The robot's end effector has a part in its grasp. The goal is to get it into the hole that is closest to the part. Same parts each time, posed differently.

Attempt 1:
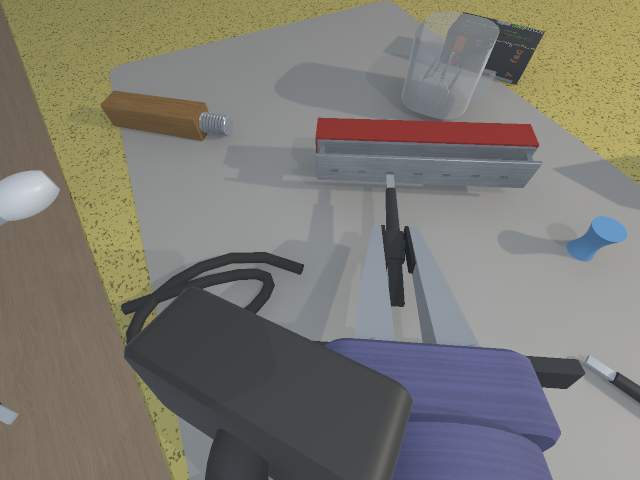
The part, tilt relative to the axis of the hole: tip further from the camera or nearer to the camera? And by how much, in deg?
0°
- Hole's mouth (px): (389, 172)

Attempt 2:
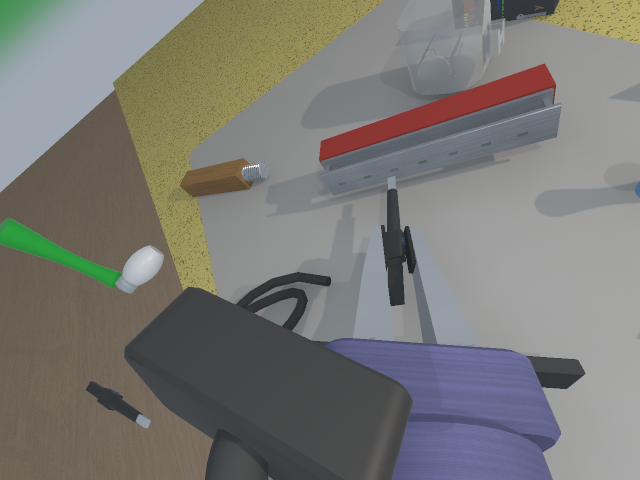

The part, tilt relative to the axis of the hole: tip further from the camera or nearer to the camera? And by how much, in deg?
Further, 3°
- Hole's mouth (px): (394, 169)

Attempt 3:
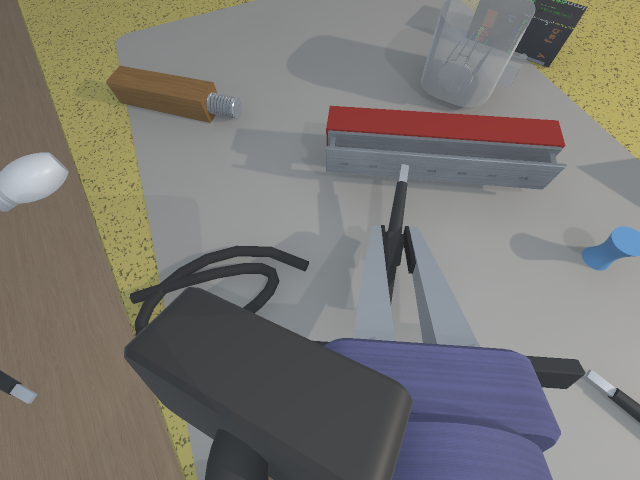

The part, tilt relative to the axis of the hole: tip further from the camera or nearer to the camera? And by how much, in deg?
Nearer, 8°
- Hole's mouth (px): (402, 168)

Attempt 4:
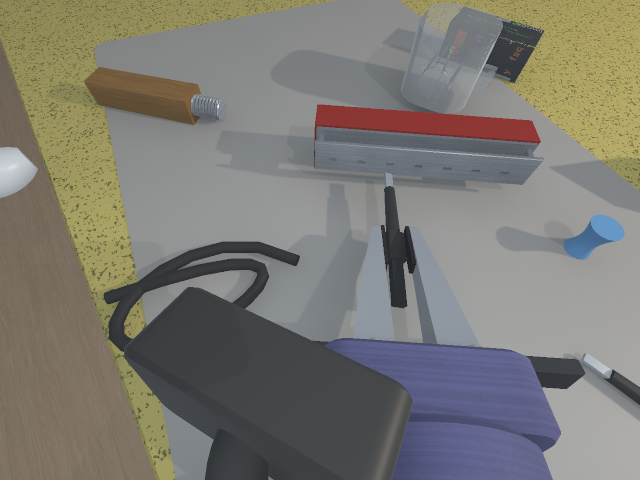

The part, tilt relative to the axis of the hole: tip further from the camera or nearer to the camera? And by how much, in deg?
Nearer, 2°
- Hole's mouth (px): (389, 164)

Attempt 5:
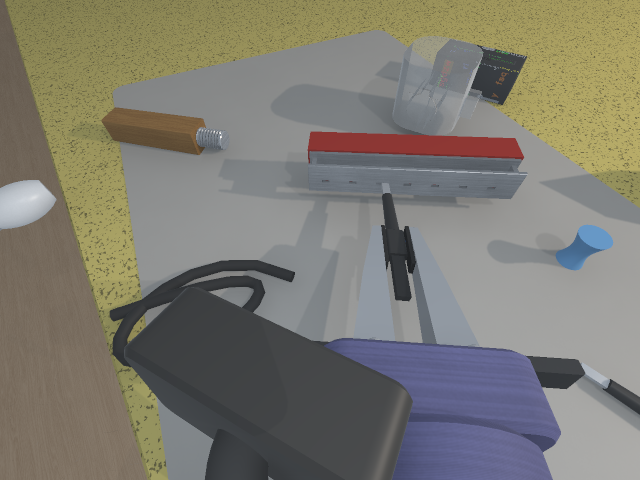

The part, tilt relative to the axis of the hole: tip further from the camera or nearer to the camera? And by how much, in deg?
Further, 5°
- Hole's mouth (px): (379, 183)

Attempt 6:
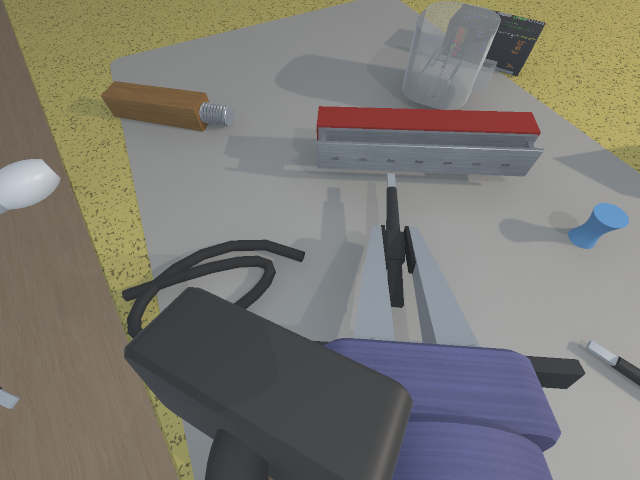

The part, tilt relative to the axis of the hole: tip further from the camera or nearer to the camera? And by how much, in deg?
Nearer, 2°
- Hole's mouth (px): (390, 160)
